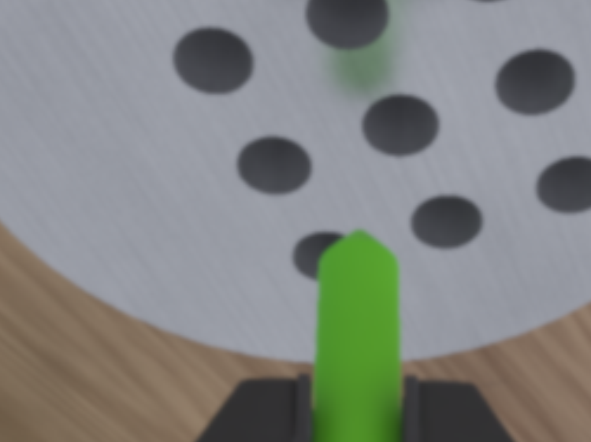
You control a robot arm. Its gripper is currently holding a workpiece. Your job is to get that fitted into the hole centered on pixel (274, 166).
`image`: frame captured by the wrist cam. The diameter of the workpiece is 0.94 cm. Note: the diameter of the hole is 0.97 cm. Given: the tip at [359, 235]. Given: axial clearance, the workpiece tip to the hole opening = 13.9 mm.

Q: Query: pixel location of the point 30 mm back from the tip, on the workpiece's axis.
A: [356, 430]
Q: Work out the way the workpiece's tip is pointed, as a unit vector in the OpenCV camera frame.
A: [0.02, -0.75, 0.66]
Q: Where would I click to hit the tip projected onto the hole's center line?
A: [268, 240]
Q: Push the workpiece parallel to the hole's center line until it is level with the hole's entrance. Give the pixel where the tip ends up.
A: [360, 160]
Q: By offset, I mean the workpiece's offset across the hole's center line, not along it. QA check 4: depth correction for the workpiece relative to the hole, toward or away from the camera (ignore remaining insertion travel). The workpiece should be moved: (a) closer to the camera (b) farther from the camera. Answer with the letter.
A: b
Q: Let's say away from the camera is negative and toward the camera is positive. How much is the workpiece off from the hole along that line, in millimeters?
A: +1.6 mm
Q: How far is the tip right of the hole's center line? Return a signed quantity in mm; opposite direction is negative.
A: 10.9
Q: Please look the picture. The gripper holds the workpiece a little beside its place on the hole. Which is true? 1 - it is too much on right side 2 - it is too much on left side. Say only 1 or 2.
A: 1
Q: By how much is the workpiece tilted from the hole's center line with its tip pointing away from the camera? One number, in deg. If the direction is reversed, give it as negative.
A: 0
